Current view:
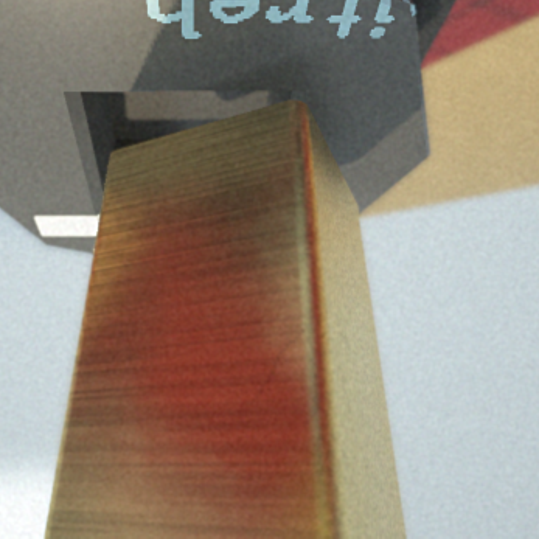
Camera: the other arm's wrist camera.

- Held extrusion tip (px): (239, 184)
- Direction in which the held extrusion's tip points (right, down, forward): [0.06, -0.81, 0.59]
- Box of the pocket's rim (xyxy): [78, 99, 293, 216]

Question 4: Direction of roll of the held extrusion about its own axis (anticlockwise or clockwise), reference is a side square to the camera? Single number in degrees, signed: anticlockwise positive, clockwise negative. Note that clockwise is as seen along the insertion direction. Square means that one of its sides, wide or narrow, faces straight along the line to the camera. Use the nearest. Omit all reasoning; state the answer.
23.3
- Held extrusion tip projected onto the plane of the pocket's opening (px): (236, 145)
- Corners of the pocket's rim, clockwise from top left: (78, 100), (293, 99), (269, 216), (105, 216)

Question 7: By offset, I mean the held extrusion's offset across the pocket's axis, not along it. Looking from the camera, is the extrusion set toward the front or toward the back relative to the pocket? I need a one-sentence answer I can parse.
It is set toward the front.

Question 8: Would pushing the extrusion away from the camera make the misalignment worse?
No

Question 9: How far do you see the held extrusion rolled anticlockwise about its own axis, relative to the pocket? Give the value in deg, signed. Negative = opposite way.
27.2

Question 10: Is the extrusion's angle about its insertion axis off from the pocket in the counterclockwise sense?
Yes.
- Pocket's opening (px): (186, 166)
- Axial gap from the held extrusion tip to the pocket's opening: 7.9 mm
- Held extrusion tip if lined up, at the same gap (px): (186, 204)
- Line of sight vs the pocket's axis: 52.1°
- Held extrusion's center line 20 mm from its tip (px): (239, 309)

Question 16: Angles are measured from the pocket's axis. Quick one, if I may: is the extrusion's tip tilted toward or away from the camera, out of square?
Toward

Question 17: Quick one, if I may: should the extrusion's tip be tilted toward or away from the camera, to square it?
Away

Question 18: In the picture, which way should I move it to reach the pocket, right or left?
left

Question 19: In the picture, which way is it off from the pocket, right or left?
right
